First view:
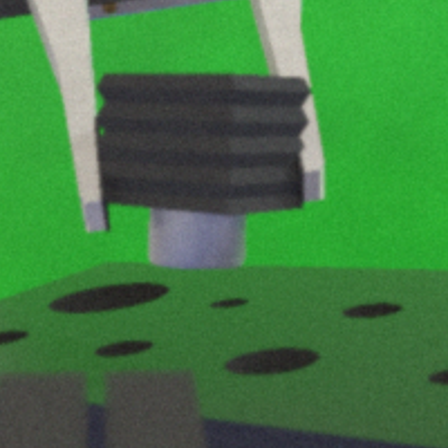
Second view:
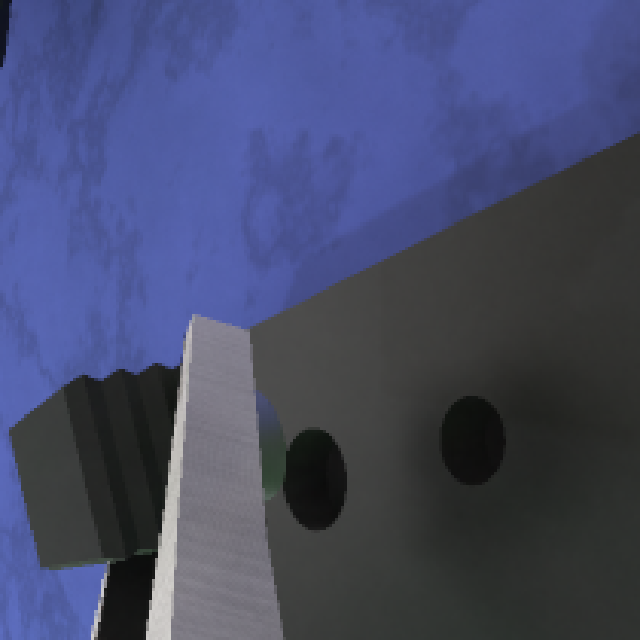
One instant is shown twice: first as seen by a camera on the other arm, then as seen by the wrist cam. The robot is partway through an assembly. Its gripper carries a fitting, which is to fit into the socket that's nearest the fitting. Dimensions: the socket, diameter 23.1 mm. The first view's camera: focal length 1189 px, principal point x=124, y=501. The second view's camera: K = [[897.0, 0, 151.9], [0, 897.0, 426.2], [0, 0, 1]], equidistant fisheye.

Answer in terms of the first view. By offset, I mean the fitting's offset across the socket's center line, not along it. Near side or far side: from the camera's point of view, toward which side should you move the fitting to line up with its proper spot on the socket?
Near side

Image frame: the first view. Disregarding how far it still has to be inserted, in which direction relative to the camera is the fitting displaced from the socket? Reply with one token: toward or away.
away

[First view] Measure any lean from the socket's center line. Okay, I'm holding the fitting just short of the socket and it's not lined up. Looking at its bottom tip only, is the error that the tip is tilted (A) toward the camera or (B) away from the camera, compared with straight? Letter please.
A

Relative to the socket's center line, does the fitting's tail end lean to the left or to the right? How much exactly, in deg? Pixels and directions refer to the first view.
8.9 deg right

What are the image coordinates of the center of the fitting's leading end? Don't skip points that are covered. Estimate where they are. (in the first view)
x=196, y=262

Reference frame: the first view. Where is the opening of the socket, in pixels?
x=271, y=361

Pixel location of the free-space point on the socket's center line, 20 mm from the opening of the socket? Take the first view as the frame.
x=264, y=279

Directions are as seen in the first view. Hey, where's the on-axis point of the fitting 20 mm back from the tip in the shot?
x=199, y=176

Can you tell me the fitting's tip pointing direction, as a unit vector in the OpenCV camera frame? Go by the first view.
[-0.02, 0.95, 0.32]

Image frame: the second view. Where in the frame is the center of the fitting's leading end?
x=255, y=443

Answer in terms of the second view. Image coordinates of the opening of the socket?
x=313, y=479

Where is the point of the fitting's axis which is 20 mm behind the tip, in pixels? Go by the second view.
x=163, y=462

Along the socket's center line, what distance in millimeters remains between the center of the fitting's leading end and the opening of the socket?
25.0 mm

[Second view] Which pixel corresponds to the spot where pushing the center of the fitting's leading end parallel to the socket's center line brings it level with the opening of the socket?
x=352, y=440

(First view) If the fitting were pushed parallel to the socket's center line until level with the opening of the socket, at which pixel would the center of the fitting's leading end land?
x=207, y=363
